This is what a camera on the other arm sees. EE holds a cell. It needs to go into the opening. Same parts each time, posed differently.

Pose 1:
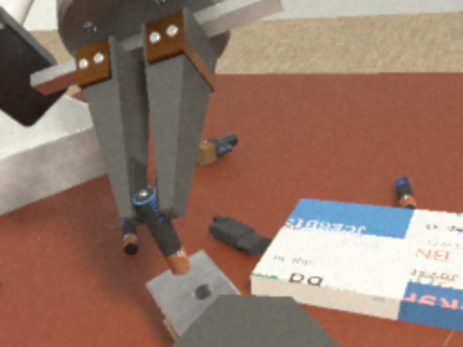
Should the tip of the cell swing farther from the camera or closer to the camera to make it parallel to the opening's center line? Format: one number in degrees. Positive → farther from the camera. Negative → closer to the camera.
-3
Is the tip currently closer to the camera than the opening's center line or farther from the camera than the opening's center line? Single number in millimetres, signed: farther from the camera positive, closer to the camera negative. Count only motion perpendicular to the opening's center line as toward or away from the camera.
3
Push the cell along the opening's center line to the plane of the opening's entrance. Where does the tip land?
[194, 292]
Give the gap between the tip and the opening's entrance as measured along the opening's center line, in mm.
17

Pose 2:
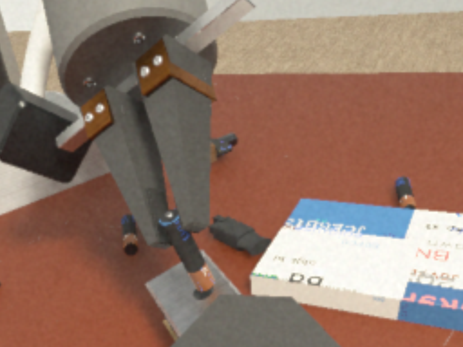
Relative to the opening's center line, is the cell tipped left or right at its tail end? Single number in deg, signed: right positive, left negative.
-2
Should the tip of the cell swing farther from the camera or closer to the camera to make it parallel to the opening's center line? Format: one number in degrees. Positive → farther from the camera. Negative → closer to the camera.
-1
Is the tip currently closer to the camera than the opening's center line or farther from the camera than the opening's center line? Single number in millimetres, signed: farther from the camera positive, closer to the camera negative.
4
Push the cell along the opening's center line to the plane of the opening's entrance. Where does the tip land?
[205, 284]
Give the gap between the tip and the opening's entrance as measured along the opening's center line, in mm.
0

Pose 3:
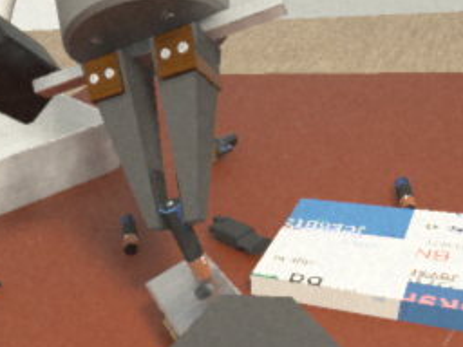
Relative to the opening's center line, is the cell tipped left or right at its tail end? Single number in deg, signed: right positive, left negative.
0
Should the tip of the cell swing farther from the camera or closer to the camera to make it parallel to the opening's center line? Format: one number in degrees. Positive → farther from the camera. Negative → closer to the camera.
0
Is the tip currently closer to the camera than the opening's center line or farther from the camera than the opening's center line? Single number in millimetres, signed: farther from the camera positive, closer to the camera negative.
12
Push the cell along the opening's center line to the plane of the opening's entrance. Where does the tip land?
[203, 275]
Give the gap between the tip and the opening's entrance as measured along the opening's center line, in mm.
1

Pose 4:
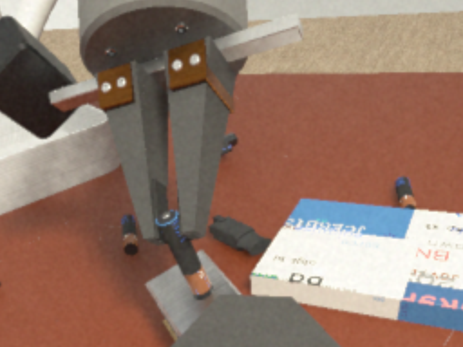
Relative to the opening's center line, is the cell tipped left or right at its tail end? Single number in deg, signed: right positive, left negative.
0
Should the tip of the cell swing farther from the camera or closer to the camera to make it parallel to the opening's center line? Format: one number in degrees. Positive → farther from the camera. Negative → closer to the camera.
0
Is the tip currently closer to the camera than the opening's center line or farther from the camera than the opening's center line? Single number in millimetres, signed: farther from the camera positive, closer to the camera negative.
0
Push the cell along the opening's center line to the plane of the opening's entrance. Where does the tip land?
[203, 291]
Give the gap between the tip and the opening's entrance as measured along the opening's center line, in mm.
3

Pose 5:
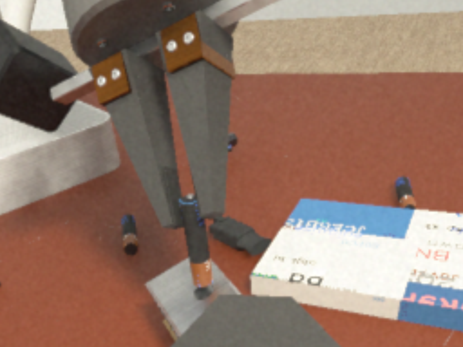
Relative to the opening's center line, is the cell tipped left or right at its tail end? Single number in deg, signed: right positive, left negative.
15
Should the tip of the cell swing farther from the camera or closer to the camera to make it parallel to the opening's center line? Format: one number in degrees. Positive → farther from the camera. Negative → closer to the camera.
7
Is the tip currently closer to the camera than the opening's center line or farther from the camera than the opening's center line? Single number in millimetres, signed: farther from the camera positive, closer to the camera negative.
4
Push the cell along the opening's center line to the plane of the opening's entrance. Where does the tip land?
[204, 285]
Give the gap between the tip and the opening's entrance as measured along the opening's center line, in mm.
2

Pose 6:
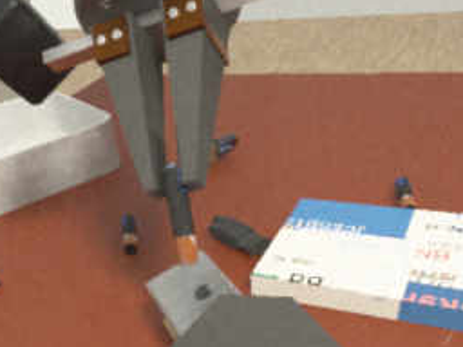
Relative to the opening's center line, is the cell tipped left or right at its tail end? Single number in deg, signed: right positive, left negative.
16
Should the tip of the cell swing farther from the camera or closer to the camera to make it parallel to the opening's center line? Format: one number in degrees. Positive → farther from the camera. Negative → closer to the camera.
27
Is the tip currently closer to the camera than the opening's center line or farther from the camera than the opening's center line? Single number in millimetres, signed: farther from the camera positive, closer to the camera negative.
0
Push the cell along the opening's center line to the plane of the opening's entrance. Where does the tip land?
[203, 291]
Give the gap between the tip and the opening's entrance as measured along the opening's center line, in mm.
19

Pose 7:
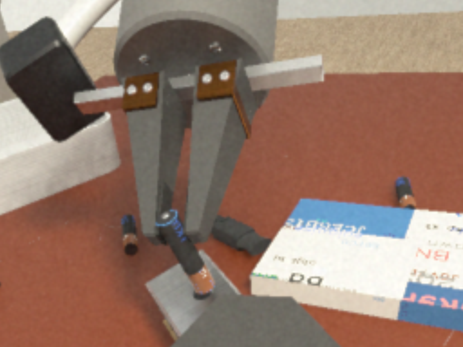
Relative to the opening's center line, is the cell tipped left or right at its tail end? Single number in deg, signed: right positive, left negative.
-3
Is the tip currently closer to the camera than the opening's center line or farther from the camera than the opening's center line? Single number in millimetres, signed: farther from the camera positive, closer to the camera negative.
-1
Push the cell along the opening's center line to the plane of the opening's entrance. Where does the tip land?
[207, 291]
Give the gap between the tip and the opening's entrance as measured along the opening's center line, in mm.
3

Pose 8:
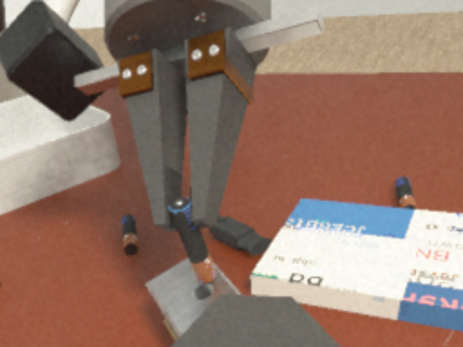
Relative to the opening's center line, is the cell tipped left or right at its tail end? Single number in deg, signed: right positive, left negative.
4
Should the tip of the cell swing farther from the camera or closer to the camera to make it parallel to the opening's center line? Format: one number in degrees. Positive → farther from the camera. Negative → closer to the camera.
-1
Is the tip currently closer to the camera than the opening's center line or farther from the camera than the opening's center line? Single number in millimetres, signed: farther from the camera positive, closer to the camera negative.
8
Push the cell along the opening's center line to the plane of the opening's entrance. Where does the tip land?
[207, 278]
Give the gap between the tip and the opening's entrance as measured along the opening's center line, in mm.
2
